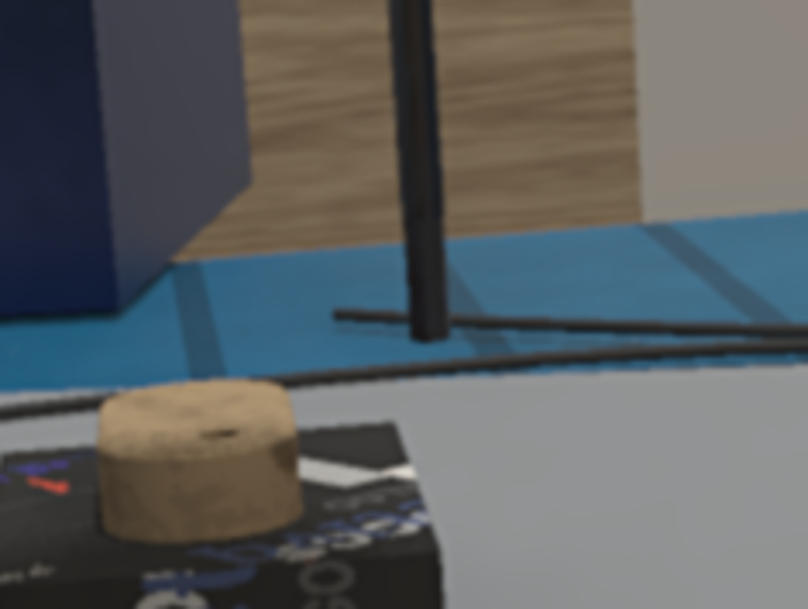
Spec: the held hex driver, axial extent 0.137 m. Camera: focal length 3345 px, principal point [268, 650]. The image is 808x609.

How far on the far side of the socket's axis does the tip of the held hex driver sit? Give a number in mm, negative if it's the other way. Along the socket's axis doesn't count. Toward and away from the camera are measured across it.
-24
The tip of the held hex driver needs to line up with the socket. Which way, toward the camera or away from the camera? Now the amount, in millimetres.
24 mm away
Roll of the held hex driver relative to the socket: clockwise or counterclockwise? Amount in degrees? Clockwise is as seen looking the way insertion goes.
Hard to tell from this view: probably between 24° clockwise and 12° counterclockwise. I'd look again from closer, or from another side.
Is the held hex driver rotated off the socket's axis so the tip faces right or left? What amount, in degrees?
0°
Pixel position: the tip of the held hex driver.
[430, 340]
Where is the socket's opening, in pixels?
[219, 433]
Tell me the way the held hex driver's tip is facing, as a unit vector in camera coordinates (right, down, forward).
[0.07, 0.96, 0.26]
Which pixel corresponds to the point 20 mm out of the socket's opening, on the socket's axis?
[201, 209]
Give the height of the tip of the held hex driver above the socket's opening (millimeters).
11
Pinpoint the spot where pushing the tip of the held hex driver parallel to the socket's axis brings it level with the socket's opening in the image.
[439, 475]
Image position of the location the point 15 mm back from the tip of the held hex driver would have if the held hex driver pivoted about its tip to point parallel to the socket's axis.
[419, 155]
